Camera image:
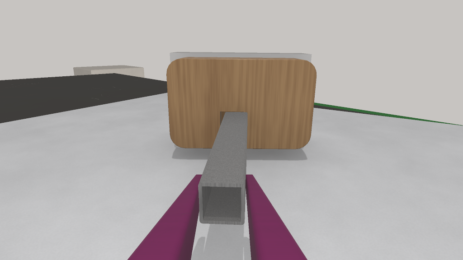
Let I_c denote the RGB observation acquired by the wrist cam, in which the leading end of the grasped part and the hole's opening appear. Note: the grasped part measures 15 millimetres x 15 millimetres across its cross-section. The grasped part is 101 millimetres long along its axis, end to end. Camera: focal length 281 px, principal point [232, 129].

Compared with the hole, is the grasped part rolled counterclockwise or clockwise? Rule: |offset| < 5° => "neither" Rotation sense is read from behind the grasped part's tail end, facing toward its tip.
neither
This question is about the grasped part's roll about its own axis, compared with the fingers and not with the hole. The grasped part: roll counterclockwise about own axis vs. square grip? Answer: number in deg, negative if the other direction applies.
0
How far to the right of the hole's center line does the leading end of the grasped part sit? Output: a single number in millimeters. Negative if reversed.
3
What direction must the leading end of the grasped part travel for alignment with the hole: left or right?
left
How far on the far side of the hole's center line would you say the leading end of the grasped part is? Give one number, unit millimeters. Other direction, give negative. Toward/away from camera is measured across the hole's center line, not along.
-1
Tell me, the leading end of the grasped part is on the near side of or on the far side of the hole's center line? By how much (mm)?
near side, 1 mm
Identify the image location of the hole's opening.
[231, 122]
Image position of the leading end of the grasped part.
[236, 122]
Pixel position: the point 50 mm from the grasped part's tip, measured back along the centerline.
[231, 149]
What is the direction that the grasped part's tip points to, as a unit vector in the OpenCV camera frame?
[0.06, -0.29, 0.96]
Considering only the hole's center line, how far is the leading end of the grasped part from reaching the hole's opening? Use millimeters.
Unclear from this far: about 0 to 10 mm. A closer look would settle it.
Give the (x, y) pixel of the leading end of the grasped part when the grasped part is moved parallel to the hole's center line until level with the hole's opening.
[236, 121]
